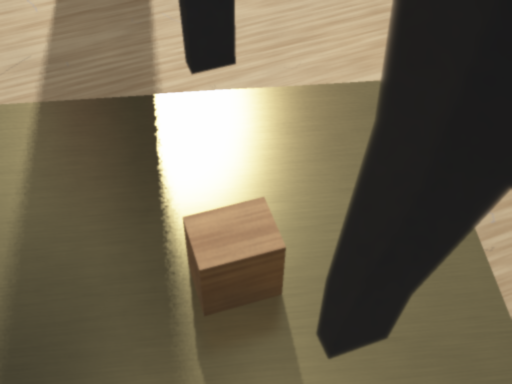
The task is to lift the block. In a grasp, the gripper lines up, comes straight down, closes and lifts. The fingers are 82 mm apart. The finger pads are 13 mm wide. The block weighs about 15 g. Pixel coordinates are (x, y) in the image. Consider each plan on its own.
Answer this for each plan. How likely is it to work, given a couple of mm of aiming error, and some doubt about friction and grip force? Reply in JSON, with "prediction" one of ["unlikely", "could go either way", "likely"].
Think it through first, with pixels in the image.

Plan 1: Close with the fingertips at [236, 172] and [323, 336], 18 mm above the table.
Way in: clear.
The fingers overlap it by 15 mm from their tips.
Width at the pads: 24 mm
Once gripped, the pads press on it head-on.
Weight: about 15 g
Center of mass: [233, 256], 14 mm horizontally from the middle of where it's gripped
The pads can hold that.
Answer: {"prediction": "likely"}

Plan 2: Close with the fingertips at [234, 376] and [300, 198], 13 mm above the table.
Way in: clear.
The fingers overlap it by 19 mm from their tips.
They only catch its edge, so the first finger pushes it aside.
Answer: {"prediction": "unlikely"}

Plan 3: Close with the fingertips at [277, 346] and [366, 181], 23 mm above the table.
Way in: clear.
Between the pads: nothing. They close 6 mm to the side of it.
Answer: {"prediction": "unlikely"}
